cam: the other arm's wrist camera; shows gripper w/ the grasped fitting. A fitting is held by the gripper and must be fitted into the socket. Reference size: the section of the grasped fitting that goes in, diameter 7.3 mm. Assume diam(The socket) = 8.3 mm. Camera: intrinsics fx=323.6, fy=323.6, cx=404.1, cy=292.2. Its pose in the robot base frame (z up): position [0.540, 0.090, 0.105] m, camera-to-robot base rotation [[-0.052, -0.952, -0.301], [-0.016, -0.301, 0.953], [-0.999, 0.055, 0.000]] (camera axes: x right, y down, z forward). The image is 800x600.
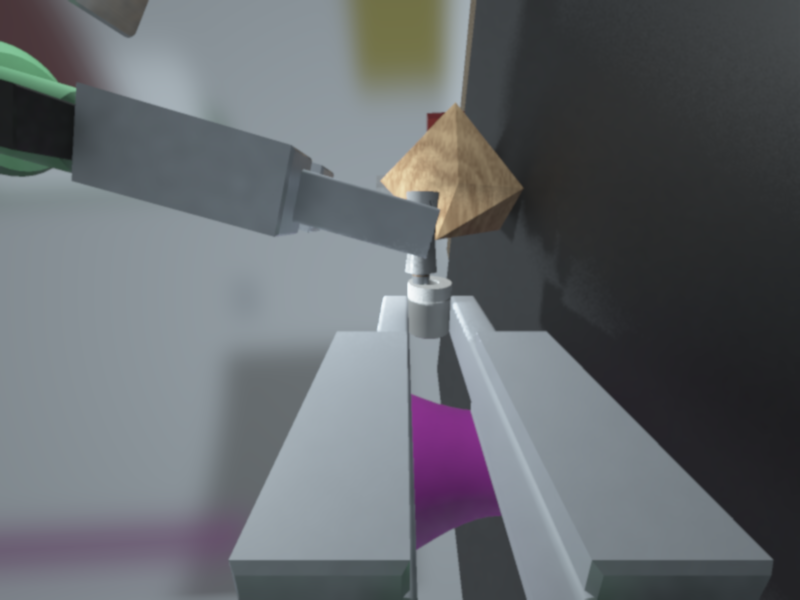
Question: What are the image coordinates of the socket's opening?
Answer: (429, 282)
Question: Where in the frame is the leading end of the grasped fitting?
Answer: (421, 283)
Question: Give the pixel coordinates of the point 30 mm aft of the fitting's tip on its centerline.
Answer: (422, 210)
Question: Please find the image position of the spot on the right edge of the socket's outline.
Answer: (438, 282)
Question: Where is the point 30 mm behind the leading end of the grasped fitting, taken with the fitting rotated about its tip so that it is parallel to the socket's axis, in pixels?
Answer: (422, 210)
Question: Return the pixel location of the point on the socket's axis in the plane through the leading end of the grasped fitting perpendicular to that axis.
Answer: (429, 277)
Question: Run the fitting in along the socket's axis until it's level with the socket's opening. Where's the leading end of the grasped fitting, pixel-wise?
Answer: (420, 288)
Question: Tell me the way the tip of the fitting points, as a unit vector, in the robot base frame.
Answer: [-0.99, -0.08, 0.06]
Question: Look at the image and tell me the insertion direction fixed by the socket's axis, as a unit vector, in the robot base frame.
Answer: [-1.00, 0.03, 0.05]
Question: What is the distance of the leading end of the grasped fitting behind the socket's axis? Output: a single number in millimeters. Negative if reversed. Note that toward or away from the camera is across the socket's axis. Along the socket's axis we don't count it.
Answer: -8.9
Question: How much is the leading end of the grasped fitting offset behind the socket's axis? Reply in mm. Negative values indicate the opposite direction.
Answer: -8.9
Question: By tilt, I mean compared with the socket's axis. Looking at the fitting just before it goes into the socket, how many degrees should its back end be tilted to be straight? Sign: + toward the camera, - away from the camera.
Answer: +7°
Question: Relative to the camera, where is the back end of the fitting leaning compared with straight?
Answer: Away from the camera
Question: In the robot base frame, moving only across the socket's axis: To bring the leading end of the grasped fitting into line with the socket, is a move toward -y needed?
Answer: no
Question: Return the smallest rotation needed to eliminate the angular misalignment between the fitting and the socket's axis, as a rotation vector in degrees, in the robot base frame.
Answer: [0, -1, -7]
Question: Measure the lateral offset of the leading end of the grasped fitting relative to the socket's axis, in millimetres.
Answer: 9.7 mm
